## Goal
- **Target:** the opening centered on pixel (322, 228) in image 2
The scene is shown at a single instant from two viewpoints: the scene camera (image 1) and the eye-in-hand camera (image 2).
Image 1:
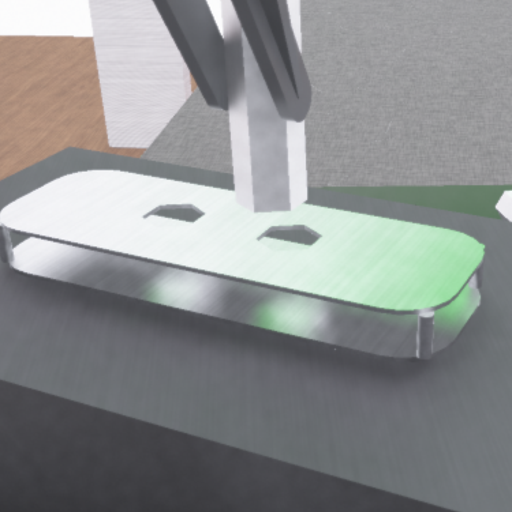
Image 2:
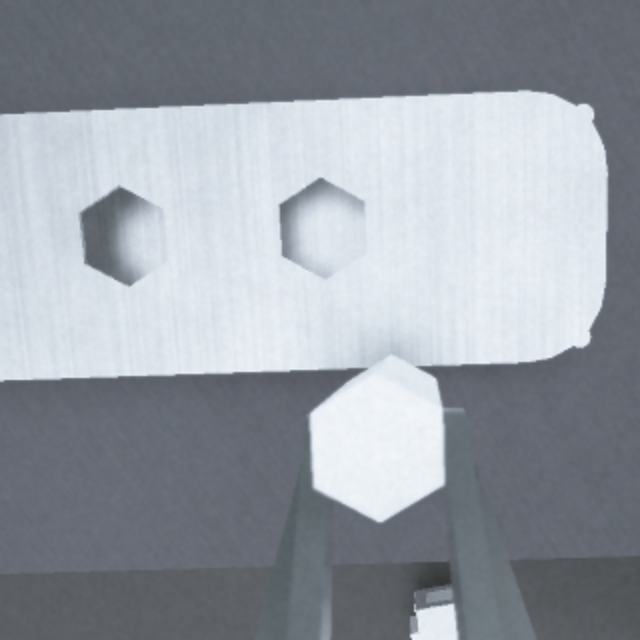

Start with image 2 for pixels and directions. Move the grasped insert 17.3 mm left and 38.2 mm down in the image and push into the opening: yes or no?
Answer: No. That move goes the wrong way. Tilt the grasped insert's back end 2° down in the image, pivoting on its leading end. Move the grasped insert 17.3 mm left and 38.2 mm up in the image. Then push it straight in.

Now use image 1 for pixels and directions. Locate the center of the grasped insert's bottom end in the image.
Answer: (271, 201)

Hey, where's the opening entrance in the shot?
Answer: (289, 237)

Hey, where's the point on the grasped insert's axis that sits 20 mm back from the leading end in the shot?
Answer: (267, 135)

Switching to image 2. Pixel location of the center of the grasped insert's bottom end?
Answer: (393, 404)

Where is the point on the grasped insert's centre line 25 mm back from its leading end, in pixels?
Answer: (388, 418)

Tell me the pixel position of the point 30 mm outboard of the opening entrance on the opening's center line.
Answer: (309, 219)

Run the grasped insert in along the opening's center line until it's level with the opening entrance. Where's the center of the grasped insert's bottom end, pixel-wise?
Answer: (394, 386)

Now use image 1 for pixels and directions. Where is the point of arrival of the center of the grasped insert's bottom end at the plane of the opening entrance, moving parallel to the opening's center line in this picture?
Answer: (276, 293)

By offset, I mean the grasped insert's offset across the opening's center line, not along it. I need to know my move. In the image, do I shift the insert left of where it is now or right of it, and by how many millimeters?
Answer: Right of it, 5.0 mm

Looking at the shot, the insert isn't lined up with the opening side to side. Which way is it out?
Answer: Left
